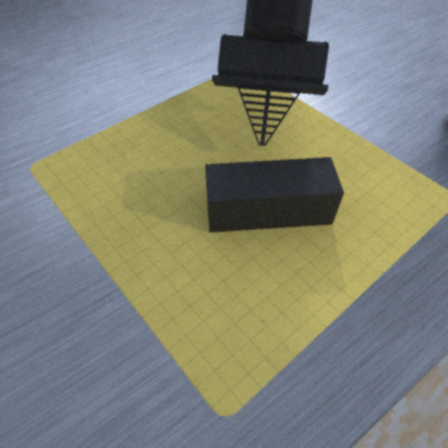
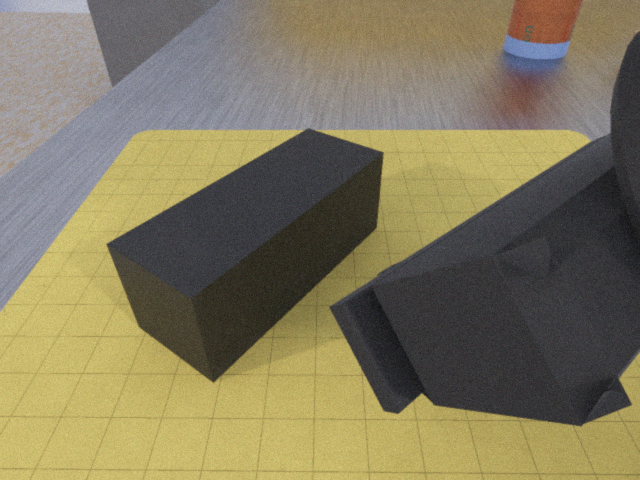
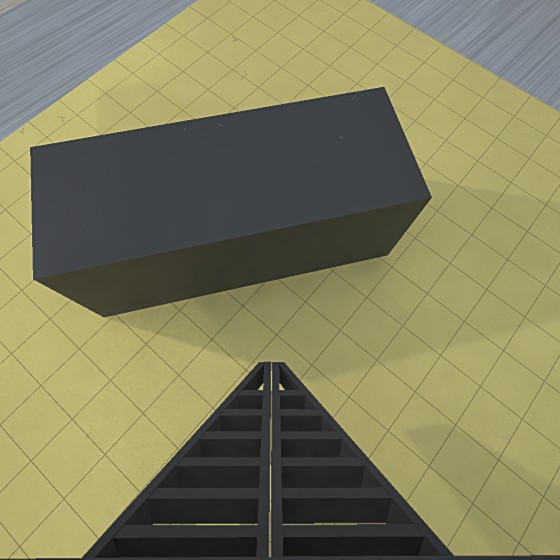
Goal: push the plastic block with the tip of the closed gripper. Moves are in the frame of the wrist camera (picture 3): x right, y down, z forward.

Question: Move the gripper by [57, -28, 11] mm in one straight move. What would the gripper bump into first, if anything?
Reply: Nothing

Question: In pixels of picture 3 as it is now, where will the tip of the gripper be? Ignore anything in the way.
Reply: [445, 275]
